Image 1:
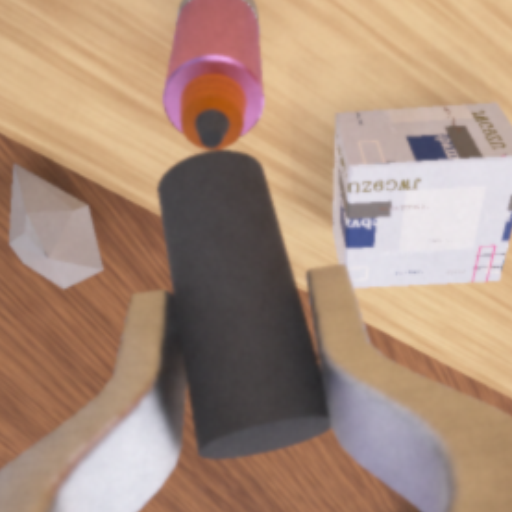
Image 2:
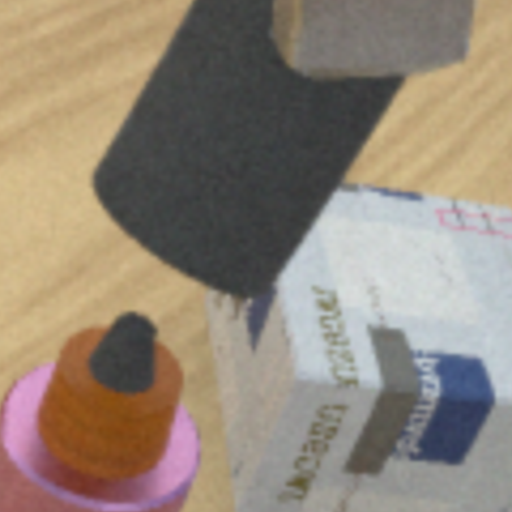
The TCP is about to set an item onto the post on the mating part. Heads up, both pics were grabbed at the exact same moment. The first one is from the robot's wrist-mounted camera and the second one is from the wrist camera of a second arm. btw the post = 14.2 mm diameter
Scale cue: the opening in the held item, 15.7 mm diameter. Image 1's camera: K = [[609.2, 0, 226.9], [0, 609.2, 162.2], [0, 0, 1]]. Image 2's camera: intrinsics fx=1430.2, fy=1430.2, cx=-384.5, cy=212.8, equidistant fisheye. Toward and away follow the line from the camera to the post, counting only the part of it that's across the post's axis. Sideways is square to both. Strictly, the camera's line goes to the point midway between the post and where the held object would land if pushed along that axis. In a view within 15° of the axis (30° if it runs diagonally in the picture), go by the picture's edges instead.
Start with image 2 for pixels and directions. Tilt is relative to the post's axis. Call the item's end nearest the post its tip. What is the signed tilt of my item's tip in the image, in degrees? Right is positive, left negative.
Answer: -15°
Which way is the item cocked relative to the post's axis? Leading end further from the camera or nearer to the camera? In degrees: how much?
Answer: Nearer, 16°
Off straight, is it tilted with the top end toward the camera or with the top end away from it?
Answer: Top away
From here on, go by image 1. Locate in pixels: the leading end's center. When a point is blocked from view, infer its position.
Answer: [211, 182]
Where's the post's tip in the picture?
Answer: [211, 139]
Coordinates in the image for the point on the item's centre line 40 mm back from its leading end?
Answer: [260, 409]
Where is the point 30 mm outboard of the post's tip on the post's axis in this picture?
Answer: [205, 247]
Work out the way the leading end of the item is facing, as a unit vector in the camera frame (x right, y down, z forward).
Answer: [-0.19, -0.80, 0.57]
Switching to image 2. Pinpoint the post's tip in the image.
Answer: [135, 326]
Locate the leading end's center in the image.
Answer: [181, 232]
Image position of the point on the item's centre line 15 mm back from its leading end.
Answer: [266, 95]
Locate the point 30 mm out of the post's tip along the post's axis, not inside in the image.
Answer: [213, 57]
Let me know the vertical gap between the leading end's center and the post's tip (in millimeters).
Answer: 11.6 mm
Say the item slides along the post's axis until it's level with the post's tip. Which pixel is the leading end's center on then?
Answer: [151, 327]
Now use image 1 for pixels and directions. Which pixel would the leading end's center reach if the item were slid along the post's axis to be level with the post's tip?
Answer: [212, 146]
